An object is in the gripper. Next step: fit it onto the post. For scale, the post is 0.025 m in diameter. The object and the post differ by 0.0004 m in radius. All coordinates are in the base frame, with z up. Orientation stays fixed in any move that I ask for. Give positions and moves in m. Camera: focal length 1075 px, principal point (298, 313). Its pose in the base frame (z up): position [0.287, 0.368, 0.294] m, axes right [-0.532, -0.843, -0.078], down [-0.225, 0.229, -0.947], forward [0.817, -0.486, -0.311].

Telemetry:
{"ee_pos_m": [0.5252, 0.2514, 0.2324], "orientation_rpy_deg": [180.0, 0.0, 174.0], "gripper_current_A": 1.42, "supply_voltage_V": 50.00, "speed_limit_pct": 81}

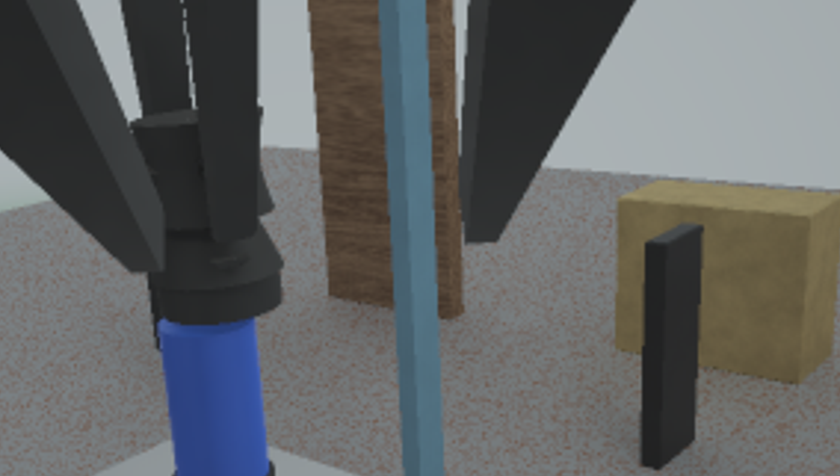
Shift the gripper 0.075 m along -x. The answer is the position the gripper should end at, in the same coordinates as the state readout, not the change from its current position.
[0.4502, 0.2514, 0.2324]
